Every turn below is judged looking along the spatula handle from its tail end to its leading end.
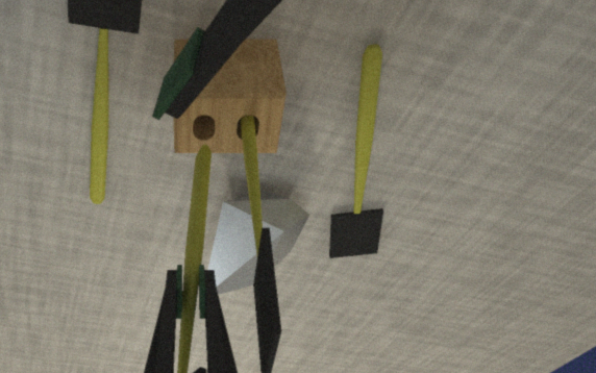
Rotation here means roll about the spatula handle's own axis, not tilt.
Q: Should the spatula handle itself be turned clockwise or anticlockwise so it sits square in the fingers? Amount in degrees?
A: anticlockwise, 26 deg
